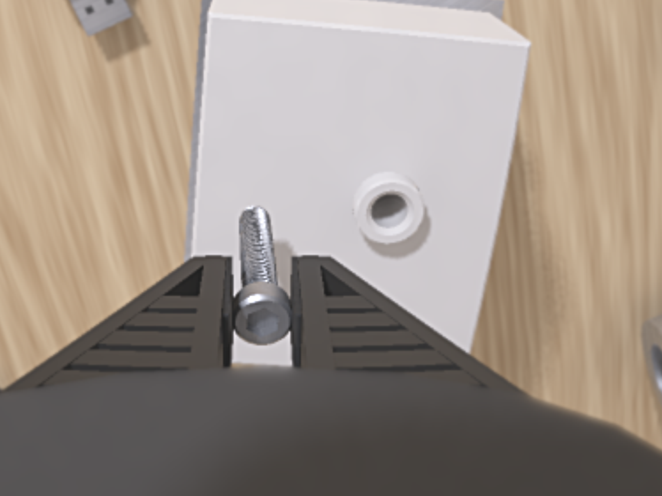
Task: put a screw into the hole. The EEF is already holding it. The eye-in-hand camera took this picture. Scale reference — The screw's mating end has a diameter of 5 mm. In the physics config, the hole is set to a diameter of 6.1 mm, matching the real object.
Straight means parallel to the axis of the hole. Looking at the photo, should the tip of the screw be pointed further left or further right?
It should be pointed further right.

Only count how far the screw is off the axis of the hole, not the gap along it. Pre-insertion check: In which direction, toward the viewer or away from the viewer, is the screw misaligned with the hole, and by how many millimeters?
Toward the viewer, 4.5 mm

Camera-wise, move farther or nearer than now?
Farther

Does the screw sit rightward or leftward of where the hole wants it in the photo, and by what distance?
Leftward, 21.3 mm

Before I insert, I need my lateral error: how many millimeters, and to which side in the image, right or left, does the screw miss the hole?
21.3 mm, left

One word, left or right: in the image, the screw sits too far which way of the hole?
left

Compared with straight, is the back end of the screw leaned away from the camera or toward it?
Away from the camera

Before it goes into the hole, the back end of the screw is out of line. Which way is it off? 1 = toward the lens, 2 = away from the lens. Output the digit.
2

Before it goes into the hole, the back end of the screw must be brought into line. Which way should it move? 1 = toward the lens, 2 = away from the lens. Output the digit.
1
